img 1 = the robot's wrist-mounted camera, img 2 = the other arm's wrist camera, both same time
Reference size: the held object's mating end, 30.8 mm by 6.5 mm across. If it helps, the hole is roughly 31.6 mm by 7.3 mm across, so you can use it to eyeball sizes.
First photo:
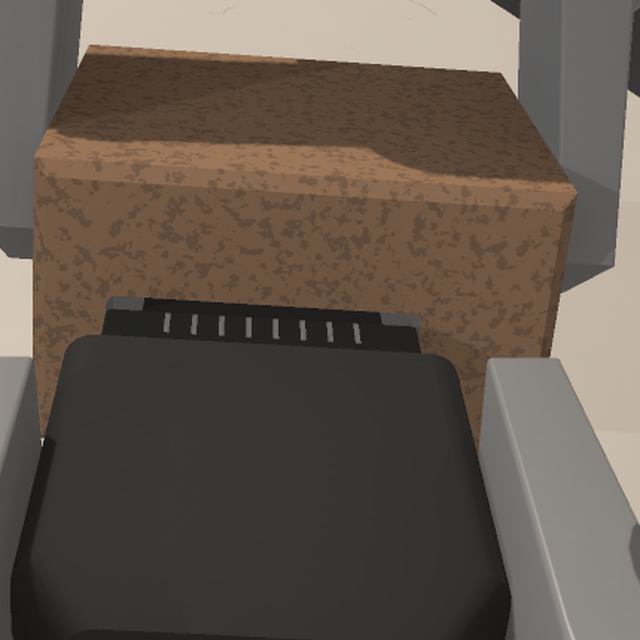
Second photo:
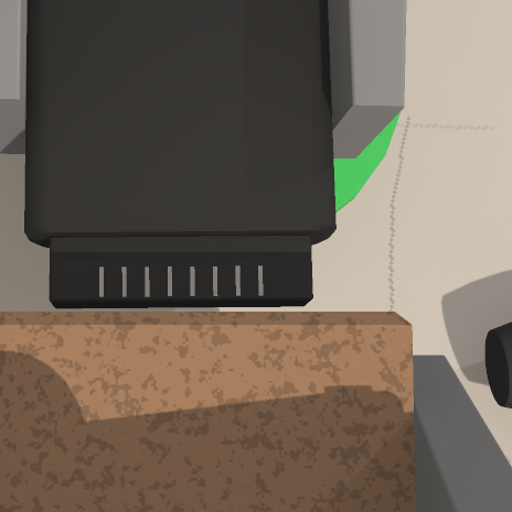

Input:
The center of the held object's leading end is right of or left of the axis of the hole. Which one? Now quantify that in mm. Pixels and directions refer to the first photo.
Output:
Left, 0.2 mm
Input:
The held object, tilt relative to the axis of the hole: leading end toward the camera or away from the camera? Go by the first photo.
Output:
Toward
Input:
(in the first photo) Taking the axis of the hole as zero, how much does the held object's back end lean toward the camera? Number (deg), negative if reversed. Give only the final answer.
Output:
-5.2
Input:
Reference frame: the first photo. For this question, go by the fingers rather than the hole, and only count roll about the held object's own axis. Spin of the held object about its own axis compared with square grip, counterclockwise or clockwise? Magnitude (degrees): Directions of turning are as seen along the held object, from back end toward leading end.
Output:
Clockwise, 3.8°
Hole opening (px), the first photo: (262, 337)
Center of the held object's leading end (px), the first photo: (259, 344)
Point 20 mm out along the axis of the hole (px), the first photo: (262, 441)
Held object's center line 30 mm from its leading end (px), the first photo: (260, 545)
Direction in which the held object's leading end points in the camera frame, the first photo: [-0.01, -0.45, 0.89]
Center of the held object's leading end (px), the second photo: (180, 304)
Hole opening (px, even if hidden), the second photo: (178, 316)
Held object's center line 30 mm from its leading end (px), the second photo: (177, 65)
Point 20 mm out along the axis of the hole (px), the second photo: (178, 150)
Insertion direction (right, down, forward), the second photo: [0.00, 1.00, -0.06]
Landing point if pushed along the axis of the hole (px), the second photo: (180, 316)
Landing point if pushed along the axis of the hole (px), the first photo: (259, 337)
